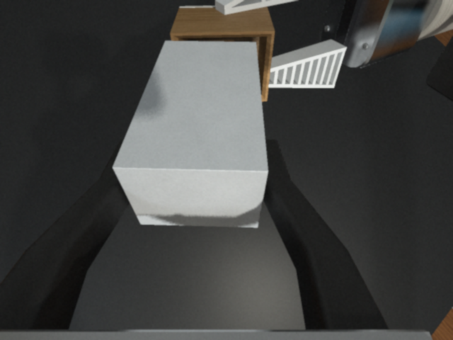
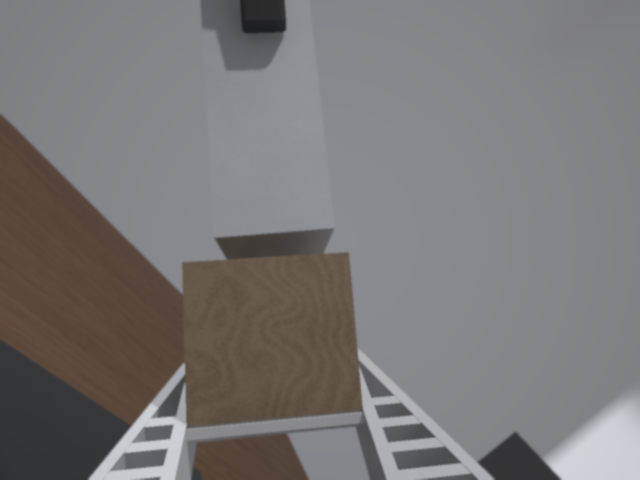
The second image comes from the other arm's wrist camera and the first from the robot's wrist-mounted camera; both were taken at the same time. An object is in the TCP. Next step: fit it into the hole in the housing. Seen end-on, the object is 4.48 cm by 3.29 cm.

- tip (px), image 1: [211, 72]
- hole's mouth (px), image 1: [223, 70]
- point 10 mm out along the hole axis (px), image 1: [223, 79]
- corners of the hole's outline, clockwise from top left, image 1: [177, 39], [267, 38], [262, 96], [186, 97]
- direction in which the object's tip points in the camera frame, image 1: [0.03, -0.76, 0.65]
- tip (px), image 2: [275, 250]
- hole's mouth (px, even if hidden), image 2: [267, 270]
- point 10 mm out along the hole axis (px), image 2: [265, 238]
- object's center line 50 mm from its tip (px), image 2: [263, 105]
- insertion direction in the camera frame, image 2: [0.08, 0.98, -0.18]
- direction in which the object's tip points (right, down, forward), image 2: [0.10, 0.97, -0.21]
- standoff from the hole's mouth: 0.0073 m
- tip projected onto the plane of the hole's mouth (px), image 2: [277, 272]
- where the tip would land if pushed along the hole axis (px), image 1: [212, 65]
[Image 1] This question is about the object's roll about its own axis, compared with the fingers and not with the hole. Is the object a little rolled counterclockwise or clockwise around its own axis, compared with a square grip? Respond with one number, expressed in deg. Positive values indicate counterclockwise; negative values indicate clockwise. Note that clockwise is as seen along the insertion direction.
0
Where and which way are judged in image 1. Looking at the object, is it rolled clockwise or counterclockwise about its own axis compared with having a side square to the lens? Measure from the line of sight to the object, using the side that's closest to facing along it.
counterclockwise
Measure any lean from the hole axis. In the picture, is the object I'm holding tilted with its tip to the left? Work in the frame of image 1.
No
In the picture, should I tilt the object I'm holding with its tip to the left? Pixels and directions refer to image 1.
Yes
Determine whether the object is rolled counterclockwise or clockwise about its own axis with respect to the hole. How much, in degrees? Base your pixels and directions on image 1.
clockwise, 1°
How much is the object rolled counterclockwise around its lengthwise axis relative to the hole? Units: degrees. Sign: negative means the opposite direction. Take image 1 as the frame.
-1
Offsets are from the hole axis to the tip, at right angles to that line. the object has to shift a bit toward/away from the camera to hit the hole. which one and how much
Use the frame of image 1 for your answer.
away, 2.4 mm
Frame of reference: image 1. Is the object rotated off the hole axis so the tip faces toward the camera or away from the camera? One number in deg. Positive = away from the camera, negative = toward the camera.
-1
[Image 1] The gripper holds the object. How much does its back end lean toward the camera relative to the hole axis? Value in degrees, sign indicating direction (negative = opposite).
-1
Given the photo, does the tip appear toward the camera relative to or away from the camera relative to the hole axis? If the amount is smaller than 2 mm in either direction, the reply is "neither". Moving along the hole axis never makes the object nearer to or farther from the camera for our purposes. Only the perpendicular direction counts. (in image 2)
away
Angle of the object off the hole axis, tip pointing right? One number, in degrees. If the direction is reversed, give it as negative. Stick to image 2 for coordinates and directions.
1
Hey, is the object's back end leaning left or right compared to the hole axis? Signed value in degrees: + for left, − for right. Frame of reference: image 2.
1
